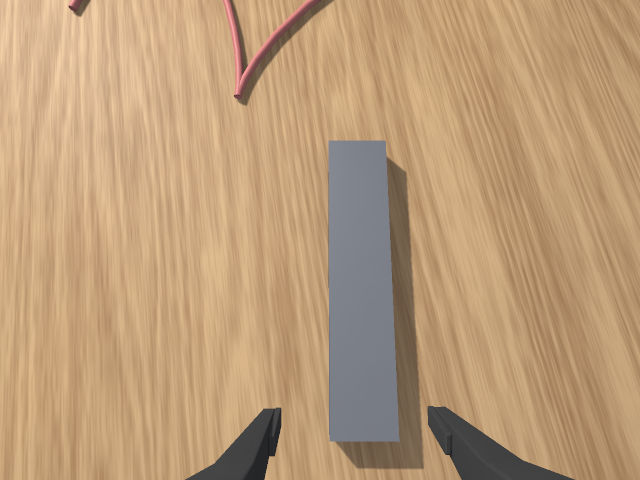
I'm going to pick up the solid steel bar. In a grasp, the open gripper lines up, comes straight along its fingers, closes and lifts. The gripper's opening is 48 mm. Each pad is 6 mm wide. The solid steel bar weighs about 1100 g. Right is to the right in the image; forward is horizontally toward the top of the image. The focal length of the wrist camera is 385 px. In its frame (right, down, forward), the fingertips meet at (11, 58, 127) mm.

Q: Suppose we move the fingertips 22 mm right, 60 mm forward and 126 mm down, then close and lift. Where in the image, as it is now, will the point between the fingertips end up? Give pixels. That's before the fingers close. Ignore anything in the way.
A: (369, 287)

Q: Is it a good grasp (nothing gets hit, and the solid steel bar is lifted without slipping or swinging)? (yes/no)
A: no

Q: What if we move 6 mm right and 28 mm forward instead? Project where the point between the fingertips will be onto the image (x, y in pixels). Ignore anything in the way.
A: (370, 326)

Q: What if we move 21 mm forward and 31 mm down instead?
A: (347, 348)
